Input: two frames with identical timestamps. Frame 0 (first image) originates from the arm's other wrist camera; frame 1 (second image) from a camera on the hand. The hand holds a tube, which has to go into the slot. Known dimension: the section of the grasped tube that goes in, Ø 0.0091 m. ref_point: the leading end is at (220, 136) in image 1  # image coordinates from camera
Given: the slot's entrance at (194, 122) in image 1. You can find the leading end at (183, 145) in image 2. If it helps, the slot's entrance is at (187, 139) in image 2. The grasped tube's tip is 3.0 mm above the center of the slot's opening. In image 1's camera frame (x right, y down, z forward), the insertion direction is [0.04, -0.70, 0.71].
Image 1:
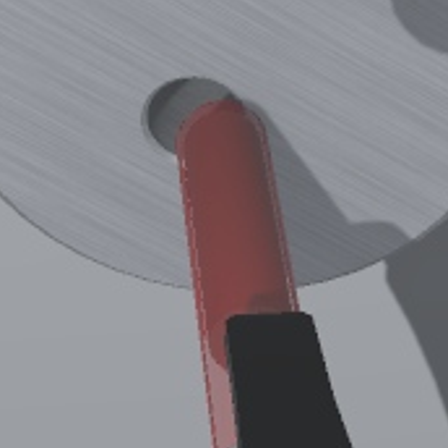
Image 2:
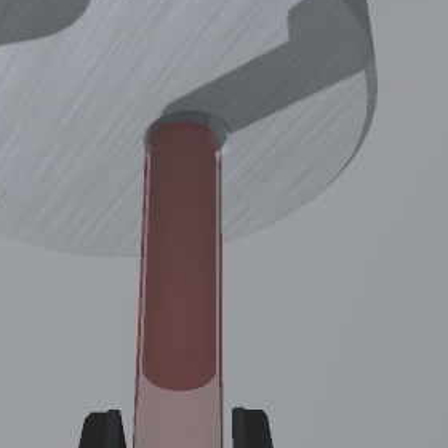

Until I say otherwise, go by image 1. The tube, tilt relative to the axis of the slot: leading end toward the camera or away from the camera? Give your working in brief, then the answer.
Leading end at (220, 136)
20 mm back along its center line: (239, 255)
If it were straight, that would be at (209, 263)
The difference has a component of 10.3 px toward the camera
At about 8.57 px/mm, that's 10.3 / 8.57 = 1.2 mm
Its tail end leans asin(1.2 / 20) = 3° that way, so its leading end points away from the camera
Answer: away

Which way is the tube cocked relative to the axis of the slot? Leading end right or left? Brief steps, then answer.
Leading end at (220, 136)
20 mm back along its center line: (239, 255)
If it were straight, that would be at (209, 263)
The difference has a component of 28.6 px right
At about 10.88 px/mm, that's 28.6 / 10.88 = 2.6 mm
Its tail end leans asin(2.6 / 20) = 7° that way, so its leading end points left
Answer: left

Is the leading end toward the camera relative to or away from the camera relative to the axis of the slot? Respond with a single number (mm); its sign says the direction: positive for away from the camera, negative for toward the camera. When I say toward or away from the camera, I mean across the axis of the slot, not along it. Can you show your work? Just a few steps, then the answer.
Image 1: leading end at (220, 136), slot at (194, 122)
Image 2: leading end at (183, 145), slot at (187, 139)
Let g be the gap along the axis, d the offset away from image 1's camera, and s the offset to the right in image 1
s ≈ 2.7 mm
In image 1 it looks 1.0 mm out along the axis: 0.57 g + 0.82 d - 0.01 s = 1.0
In image 2 it looks 0.7 mm out along the axis: 0.79 g + 0.05 d - 0.62 s = 0.7
Solving: g = 3.1 mm, d = -0.9 mm
Answer: -0.9
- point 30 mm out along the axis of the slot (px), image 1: (174, 317)
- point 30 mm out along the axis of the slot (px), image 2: (199, 356)
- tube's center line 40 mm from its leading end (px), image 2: (178, 428)
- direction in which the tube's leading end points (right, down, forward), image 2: [0.00, -0.85, 0.53]
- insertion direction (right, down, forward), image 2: [-0.05, -0.91, 0.41]
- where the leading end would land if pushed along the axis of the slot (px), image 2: (182, 125)
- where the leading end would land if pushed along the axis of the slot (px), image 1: (222, 119)
